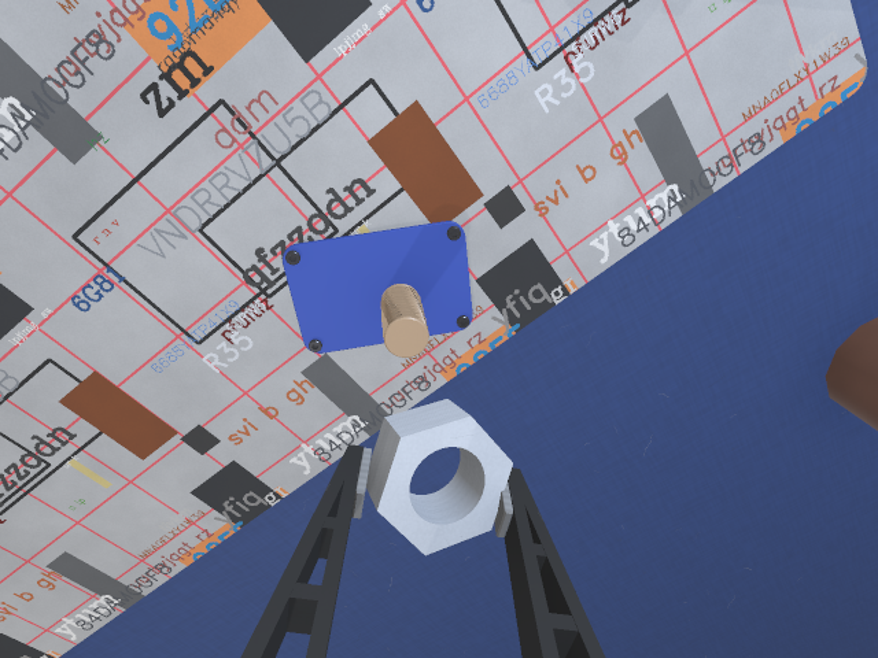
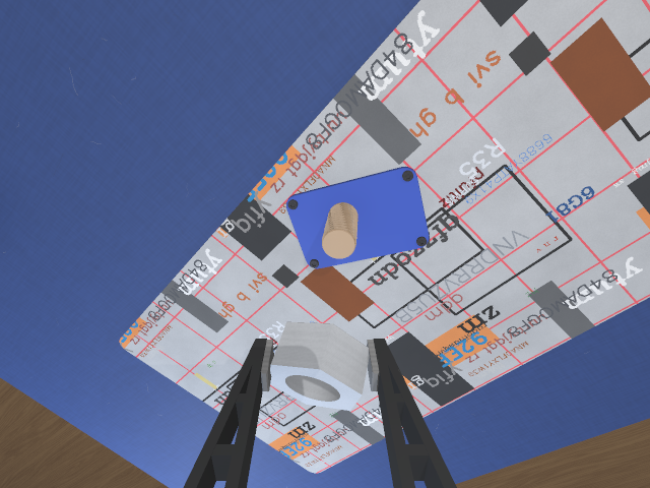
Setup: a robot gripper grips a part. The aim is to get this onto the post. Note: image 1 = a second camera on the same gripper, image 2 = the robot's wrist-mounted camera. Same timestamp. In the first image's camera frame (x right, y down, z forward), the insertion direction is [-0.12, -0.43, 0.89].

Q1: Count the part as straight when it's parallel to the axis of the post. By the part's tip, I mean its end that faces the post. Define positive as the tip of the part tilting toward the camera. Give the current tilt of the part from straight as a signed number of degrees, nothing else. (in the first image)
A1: -16
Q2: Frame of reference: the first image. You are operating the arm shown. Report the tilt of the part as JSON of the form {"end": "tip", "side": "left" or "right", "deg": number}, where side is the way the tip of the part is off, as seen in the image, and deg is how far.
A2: {"end": "tip", "side": "left", "deg": 14}
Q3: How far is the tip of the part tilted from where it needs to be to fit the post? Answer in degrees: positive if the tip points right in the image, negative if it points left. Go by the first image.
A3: -14°
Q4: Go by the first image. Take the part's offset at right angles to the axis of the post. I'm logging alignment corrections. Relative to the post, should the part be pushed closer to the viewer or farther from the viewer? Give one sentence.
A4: It should be pushed farther from the viewer.
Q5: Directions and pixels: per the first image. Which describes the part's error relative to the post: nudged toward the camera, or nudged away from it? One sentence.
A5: It's nudged toward the camera.
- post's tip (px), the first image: (406, 338)
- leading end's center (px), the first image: (426, 460)
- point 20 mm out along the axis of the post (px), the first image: (410, 362)
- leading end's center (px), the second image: (324, 345)
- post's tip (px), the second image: (338, 244)
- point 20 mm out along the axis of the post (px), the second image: (335, 263)
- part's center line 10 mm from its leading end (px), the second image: (317, 370)
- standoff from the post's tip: 78.5 mm
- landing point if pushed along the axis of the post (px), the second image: (339, 246)
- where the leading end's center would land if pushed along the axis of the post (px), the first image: (406, 335)
